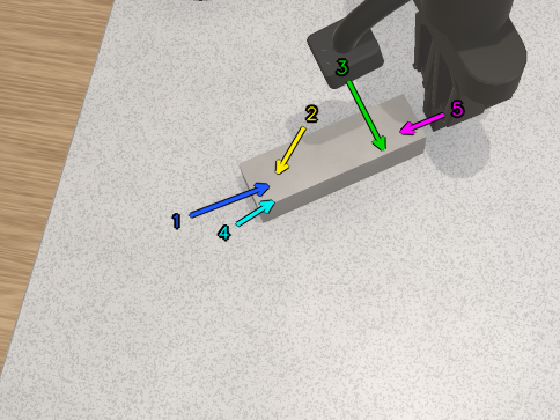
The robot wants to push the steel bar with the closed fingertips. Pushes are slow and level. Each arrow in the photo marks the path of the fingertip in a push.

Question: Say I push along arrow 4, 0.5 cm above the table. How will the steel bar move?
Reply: It slides along with almost no turn.
